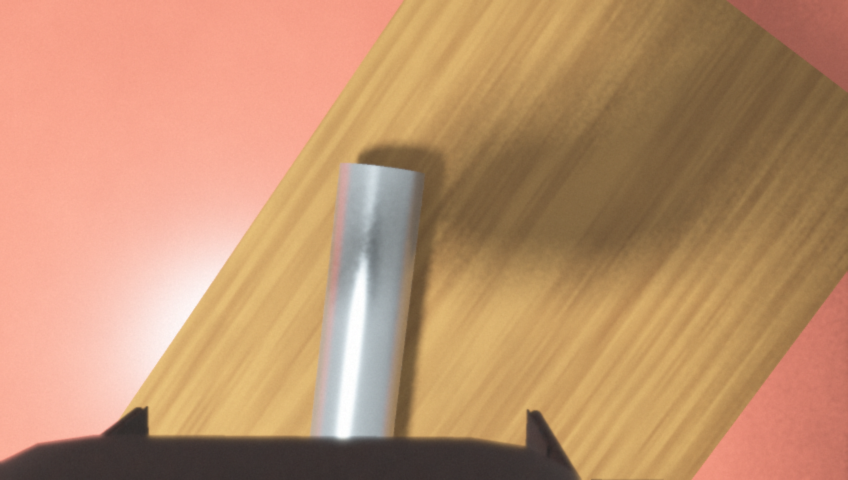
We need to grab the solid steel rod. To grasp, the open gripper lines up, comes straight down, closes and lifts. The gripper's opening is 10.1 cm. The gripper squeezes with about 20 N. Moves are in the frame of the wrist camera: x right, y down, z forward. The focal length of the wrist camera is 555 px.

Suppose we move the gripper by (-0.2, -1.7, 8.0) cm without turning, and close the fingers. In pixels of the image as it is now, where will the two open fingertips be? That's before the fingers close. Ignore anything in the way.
(241, 324) and (486, 327)

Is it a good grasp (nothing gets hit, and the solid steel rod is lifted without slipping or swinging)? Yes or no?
No

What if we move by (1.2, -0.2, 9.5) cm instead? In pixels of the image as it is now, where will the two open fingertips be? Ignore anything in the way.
(283, 352) and (512, 354)

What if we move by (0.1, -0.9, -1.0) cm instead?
(134, 412) and (537, 415)

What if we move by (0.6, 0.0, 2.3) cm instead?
(205, 407) and (530, 409)

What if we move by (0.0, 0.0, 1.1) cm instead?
(167, 420) and (518, 422)
